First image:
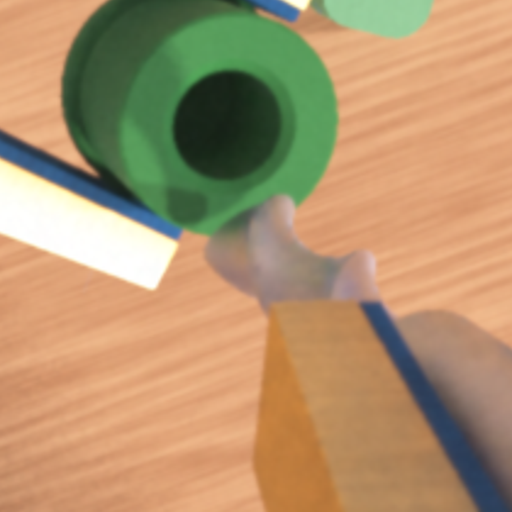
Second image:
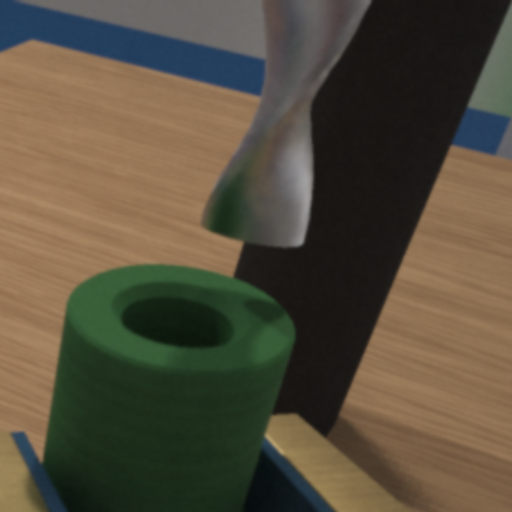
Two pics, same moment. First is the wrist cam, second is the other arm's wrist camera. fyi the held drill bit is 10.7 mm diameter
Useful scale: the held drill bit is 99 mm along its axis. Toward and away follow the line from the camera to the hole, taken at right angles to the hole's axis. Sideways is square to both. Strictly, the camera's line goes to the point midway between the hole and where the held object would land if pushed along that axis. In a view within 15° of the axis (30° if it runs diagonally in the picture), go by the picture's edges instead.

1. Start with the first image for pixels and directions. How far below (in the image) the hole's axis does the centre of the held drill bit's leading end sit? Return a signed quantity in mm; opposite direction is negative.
10

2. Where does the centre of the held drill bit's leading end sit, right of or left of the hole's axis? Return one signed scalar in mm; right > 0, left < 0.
1

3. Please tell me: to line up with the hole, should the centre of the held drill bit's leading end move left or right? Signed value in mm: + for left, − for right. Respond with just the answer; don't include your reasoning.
1

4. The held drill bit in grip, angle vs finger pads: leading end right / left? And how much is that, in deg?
0°

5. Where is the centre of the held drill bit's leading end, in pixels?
[248, 232]

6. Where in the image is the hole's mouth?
[229, 127]

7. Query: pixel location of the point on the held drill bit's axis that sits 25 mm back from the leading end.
[315, 286]

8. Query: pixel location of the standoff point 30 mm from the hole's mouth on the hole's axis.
[307, 175]

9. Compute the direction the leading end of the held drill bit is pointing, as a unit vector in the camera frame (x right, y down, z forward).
[-0.09, -0.30, 0.95]

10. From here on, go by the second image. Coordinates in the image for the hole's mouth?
[179, 313]

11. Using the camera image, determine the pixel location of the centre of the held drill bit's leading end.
[250, 233]

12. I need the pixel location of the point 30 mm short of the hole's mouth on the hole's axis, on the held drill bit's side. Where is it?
[248, 12]

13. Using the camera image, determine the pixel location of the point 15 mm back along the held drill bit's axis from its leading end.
[288, 90]

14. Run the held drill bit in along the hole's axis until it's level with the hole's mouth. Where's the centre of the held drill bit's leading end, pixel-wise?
[237, 285]

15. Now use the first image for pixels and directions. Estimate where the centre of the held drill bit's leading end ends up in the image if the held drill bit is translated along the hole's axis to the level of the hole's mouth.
[234, 221]
